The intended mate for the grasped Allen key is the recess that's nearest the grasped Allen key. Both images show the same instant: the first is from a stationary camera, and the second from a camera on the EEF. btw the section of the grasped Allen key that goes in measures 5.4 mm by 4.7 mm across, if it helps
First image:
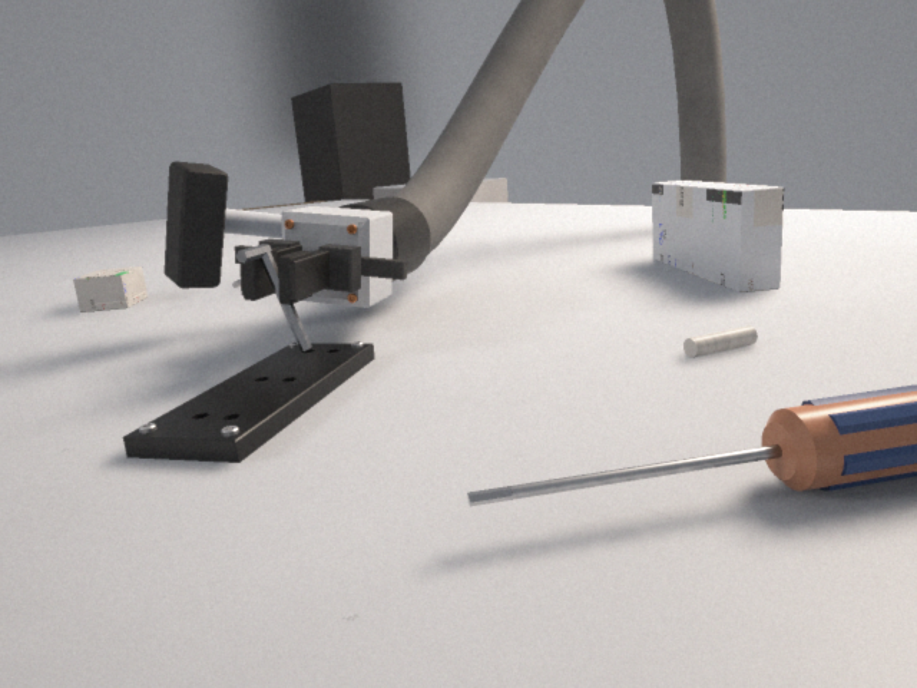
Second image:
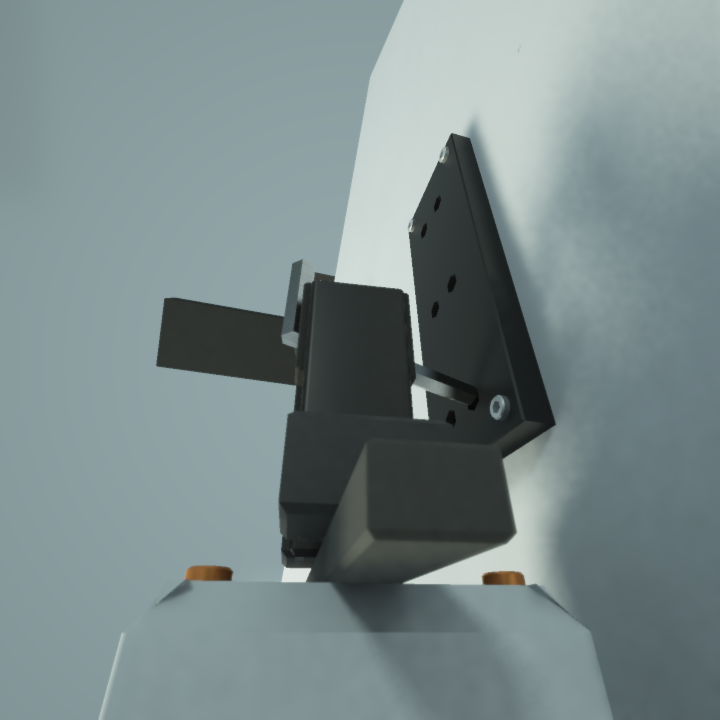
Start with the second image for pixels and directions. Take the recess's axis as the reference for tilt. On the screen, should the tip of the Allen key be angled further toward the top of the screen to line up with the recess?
Yes
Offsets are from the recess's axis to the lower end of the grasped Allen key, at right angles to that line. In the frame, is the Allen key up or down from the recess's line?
It's up from the line in the frame.
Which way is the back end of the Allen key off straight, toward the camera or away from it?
Toward the camera, by 15°.
